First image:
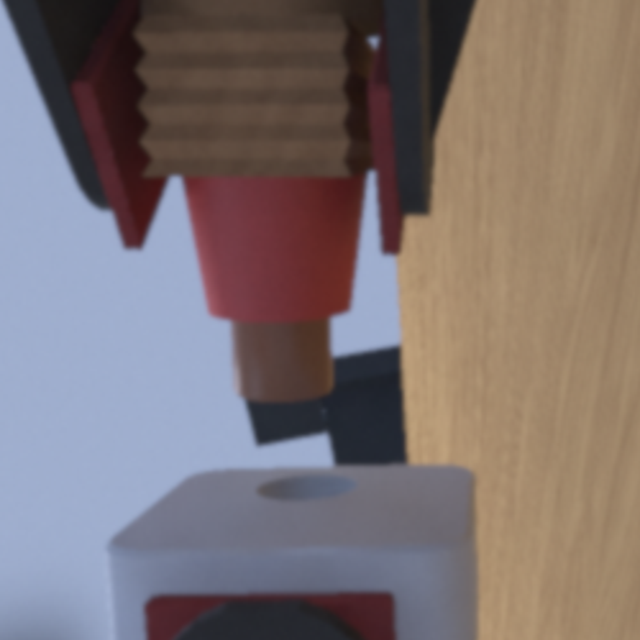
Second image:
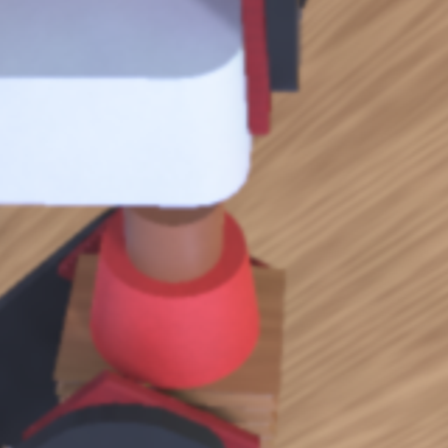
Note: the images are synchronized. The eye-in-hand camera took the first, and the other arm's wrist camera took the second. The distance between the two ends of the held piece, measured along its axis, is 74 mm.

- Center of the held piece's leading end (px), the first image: (283, 390)
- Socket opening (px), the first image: (306, 487)
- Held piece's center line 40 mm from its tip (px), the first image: (271, 36)
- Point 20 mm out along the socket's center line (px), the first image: (297, 318)
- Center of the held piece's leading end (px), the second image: (173, 190)
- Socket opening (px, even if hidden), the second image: (154, 98)
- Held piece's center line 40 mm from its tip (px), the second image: (175, 382)
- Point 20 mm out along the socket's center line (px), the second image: (171, 226)
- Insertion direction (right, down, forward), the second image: [-0.04, -0.68, -0.74]
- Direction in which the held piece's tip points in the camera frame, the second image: [0.05, -0.64, -0.76]
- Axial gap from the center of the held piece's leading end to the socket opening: 11.4 mm
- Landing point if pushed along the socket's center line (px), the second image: (164, 112)
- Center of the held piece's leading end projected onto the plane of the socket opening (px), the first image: (288, 484)
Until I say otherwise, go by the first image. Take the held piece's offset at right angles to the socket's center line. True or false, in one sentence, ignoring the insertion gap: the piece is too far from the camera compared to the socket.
True, it is too far from the camera.
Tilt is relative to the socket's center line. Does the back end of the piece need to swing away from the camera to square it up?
Yes
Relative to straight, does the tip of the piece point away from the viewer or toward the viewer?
away
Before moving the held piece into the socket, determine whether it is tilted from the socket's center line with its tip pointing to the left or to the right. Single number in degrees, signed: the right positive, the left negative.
-1
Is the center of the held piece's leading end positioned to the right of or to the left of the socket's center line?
Left
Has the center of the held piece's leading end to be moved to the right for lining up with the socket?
Yes
